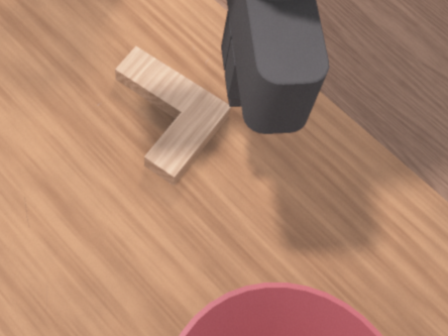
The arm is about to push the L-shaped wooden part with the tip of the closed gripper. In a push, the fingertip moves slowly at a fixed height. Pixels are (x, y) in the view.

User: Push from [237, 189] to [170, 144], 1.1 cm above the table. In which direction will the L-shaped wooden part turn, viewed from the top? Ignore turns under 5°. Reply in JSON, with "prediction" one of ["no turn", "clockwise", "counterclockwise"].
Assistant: {"prediction": "clockwise"}
